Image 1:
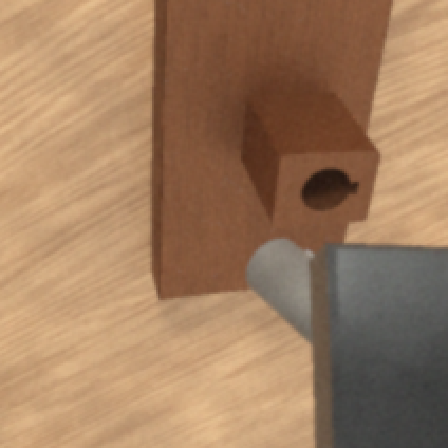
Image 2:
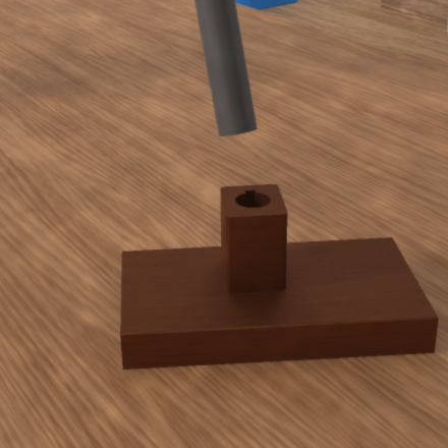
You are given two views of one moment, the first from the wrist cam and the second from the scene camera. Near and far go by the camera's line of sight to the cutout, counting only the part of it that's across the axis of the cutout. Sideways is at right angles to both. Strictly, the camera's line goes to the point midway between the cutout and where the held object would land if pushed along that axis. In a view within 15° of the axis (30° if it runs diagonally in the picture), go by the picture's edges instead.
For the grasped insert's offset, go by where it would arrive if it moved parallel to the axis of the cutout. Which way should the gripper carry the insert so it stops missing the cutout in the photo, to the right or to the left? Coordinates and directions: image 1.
It should carry it to the right.
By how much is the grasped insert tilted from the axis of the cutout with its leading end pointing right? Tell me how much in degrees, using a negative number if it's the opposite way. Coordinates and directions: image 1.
-18
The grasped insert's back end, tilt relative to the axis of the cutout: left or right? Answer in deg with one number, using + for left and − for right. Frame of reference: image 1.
-18
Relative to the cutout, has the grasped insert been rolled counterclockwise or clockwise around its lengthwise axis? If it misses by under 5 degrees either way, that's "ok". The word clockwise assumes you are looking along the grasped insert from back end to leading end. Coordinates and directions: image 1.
ok
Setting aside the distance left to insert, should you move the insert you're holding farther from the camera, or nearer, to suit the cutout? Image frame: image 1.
Farther
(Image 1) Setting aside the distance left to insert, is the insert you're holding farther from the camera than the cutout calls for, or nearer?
Nearer
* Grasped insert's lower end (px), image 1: (273, 266)
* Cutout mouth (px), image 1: (326, 189)
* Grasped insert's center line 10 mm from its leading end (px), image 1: (297, 287)
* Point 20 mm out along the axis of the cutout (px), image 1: (350, 230)
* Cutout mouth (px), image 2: (252, 200)
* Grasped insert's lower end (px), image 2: (238, 132)
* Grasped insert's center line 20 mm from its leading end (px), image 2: (228, 80)
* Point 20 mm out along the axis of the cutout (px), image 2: (253, 157)
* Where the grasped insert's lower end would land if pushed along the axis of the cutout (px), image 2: (238, 233)
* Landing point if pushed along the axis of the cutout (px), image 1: (229, 168)
